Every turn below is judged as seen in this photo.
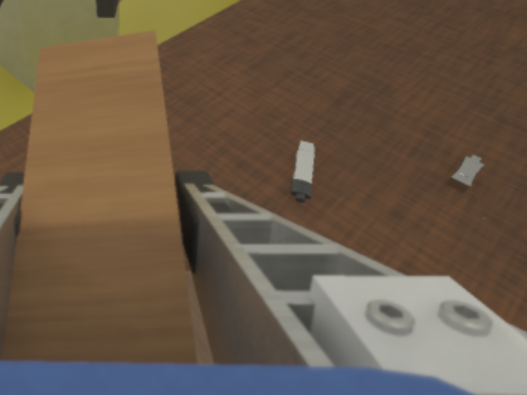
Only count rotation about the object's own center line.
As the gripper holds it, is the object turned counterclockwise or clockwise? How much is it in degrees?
9 deg counterclockwise
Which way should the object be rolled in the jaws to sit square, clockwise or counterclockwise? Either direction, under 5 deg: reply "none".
Clockwise
